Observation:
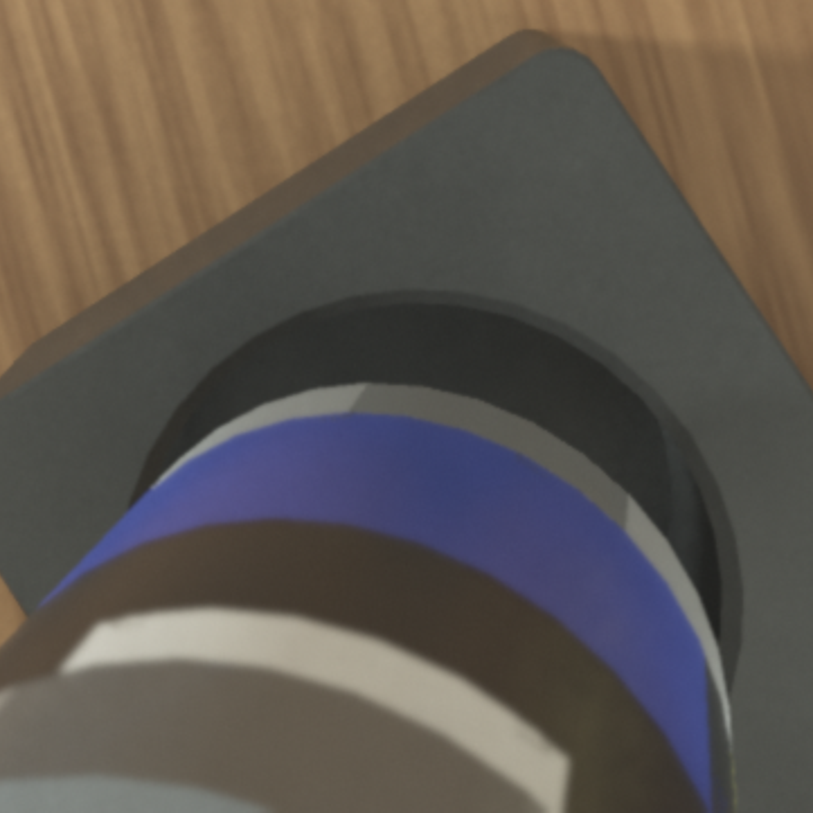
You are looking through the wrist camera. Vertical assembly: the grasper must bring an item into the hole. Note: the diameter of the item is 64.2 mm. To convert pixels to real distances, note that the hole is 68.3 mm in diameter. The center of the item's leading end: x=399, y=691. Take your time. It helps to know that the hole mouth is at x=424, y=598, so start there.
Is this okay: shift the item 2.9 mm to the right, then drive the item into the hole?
No. Tilt the item's back end 9 deg to the right, pivoting on its leading end. Then make that move, and slide it straight in.
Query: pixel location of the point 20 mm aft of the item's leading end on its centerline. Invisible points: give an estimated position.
x=364, y=788
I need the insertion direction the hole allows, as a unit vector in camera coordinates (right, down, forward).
[0.10, -0.03, 0.99]
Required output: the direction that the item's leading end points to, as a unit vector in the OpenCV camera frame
[0.26, -0.04, 0.97]
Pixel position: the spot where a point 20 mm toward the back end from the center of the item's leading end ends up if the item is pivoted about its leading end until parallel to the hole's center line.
x=399, y=791
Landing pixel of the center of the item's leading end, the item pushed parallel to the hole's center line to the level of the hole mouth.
x=399, y=596
